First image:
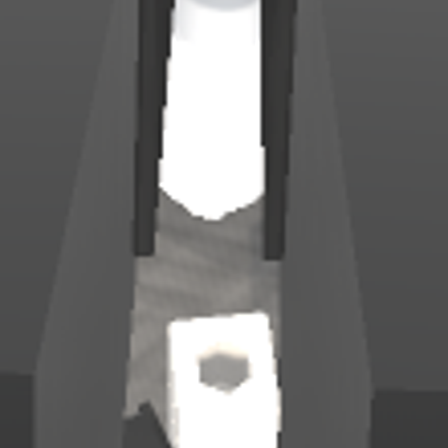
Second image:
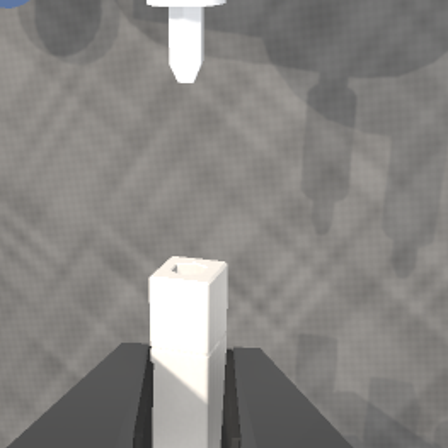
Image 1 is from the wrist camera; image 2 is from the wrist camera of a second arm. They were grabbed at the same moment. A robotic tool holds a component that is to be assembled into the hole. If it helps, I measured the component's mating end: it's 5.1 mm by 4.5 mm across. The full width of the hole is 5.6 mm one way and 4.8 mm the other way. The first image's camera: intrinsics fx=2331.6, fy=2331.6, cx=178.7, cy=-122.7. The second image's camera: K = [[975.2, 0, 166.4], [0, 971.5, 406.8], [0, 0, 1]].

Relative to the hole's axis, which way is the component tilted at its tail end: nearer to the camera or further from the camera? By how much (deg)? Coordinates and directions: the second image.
0°

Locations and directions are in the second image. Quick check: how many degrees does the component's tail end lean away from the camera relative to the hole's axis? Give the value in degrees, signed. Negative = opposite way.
0

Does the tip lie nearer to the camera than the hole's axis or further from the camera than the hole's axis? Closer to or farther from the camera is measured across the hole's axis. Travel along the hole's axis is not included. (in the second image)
Further

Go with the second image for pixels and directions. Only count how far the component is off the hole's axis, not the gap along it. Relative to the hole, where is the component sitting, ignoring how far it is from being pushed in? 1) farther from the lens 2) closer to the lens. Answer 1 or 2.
1
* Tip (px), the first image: (209, 206)
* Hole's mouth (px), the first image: (224, 364)
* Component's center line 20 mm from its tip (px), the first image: (214, 91)
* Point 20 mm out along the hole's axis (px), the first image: (229, 273)
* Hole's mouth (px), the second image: (188, 268)
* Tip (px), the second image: (186, 81)
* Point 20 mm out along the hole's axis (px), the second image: (188, 135)
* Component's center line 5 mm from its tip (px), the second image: (186, 44)
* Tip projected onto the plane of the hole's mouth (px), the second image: (186, 260)
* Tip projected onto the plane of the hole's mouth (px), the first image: (205, 334)
